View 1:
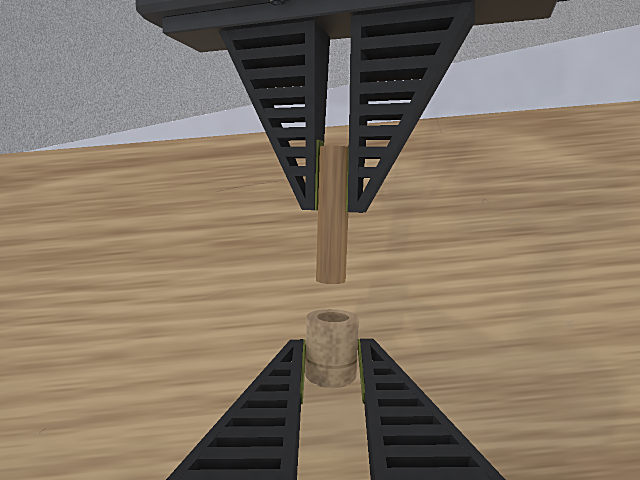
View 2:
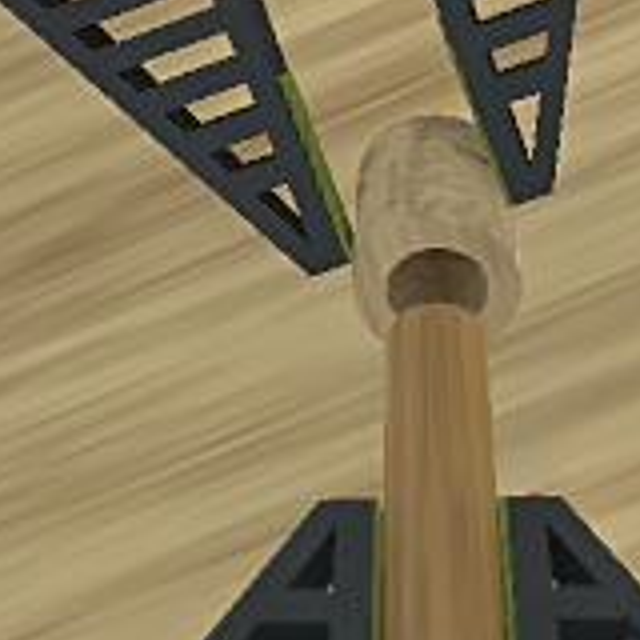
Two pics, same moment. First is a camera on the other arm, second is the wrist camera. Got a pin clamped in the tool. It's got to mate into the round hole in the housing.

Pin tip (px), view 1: [330, 280]
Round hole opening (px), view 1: [332, 316]
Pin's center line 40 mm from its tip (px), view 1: [334, 167]
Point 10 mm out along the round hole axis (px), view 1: [333, 291]
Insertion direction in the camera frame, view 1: [-0.03, 0.99, 0.14]
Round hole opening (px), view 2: [437, 290]
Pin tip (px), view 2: [436, 342]
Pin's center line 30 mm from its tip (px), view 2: [441, 556]
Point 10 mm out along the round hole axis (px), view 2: [438, 346]
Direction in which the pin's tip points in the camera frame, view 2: [0.01, -0.50, 0.87]
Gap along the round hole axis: 1.5 cm
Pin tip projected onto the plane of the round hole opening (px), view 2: [434, 259]
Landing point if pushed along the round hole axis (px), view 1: [329, 320]

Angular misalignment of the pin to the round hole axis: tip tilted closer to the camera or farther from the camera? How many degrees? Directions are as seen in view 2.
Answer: 0°

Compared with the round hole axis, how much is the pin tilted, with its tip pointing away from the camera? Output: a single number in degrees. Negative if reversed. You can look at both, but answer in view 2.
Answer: 0

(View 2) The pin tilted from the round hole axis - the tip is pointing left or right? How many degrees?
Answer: 0°

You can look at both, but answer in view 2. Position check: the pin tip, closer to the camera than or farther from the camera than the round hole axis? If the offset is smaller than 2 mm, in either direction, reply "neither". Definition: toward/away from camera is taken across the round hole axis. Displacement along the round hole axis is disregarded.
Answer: Closer

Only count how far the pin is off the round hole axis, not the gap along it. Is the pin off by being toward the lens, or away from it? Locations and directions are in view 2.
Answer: Toward the lens, 4 mm.

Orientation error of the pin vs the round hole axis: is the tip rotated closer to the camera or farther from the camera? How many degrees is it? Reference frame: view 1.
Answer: 0°

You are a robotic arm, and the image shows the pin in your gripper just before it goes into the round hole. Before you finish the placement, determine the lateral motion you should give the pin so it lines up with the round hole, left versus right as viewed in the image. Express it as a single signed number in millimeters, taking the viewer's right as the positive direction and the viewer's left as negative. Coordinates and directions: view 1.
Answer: +1 mm

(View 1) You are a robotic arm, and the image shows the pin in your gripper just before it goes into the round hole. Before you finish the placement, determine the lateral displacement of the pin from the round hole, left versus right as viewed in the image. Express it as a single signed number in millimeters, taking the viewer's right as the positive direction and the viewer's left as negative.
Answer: -1 mm
